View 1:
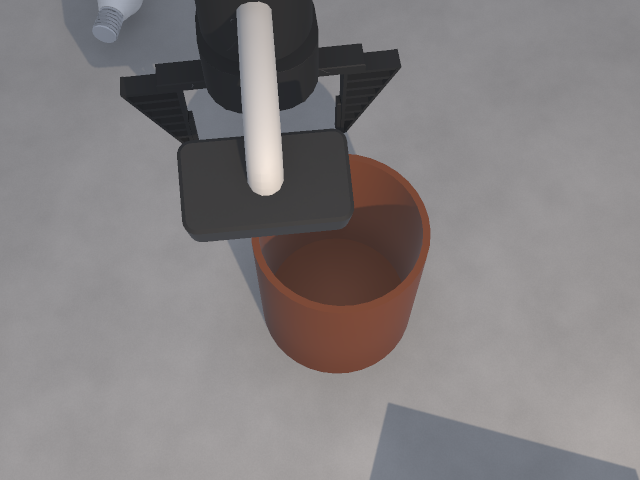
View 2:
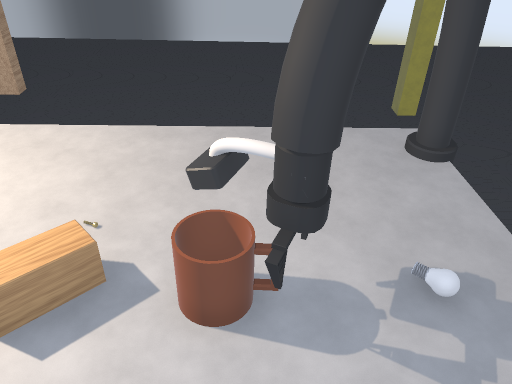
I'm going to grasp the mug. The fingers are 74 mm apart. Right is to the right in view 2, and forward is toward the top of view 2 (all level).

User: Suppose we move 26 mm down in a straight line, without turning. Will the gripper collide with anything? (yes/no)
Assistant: no
